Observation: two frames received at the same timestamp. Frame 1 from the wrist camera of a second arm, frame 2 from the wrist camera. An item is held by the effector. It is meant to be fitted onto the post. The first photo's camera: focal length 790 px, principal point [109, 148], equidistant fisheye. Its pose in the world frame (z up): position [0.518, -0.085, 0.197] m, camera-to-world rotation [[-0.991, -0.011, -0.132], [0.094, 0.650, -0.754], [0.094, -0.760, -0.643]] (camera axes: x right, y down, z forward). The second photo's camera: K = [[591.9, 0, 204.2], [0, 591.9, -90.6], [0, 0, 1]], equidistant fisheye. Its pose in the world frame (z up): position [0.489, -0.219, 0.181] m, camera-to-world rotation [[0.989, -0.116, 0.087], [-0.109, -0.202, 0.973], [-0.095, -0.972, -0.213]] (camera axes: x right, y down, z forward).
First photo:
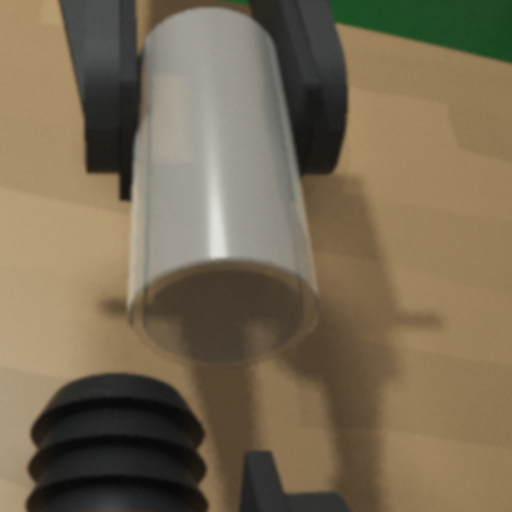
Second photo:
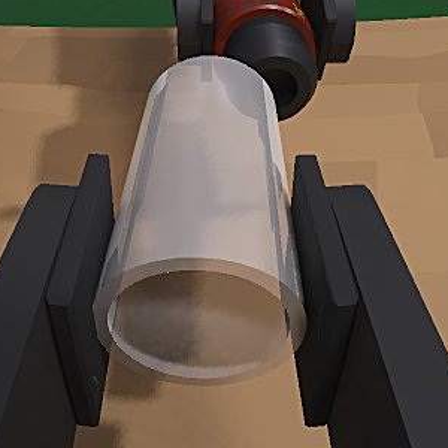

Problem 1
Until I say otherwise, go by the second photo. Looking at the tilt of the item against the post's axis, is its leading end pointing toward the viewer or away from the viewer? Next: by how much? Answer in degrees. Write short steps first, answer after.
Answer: If it were straight, the item would be seen about 30° from end-on
It's seen about 29° from end-on
Its tail end leans 30 - 29 = 1° toward the viewer, so its leading end points away from the viewer
Final answer: Away, 1°
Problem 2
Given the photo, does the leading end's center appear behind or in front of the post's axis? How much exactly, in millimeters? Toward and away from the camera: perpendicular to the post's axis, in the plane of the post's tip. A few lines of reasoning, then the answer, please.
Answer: The second photo: leading end at [210, 113], post at [274, 90]
The first photo: leading end at [223, 320], post at [117, 406]
Let g be the gap along the axis, d the offset away from the second photo's camera, and s the offset to the right in the second photo
s ≈ -11.3 mm
In the second photo it looks 1.3 mm out along the axis: 0.47 g + 0.88 d + 0.1 s = 1.3
In the first photo it looks 9.4 mm out along the axis: 0.88 g - 0.47 d + 0.07 s = 9.4
Solving: g = 10.2 mm, d = -2.7 mm
Final answer: In front, 2.7 mm
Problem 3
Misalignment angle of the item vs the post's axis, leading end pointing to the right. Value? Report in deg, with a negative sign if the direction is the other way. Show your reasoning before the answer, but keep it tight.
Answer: Leading end at [210, 113]
30 mm back along its center line: [204, 231]
If it were straight, that would be at [213, 232]
The difference has a component of 9.5 px to the left
At about 8.36 px/mm, that's 9.5 / 8.36 = 1.1 mm
Its tail end leans asin(1.1 / 30) = 2° that way, so its leading end points to the right
Final answer: +2
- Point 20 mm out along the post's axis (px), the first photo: [118, 257]
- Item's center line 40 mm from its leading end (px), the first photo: [209, 91]
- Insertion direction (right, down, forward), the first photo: [-0.01, 0.68, -0.74]
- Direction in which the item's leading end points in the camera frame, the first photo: [-0.05, 0.68, -0.73]
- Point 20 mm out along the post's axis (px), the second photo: [288, 149]
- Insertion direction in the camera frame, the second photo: [0.00, -0.17, 0.99]
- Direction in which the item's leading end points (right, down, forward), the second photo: [0.04, -0.17, 0.98]
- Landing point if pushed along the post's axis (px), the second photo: [210, 85]
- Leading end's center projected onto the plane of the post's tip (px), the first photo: [231, 400]
